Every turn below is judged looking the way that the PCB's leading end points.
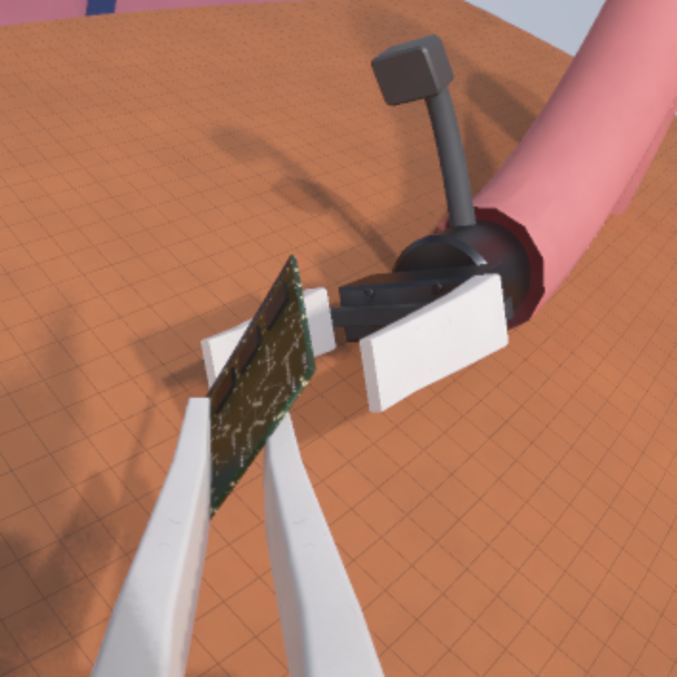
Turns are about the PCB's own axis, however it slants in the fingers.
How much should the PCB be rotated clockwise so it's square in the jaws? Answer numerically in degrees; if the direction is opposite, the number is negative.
-27
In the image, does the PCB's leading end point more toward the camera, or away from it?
away
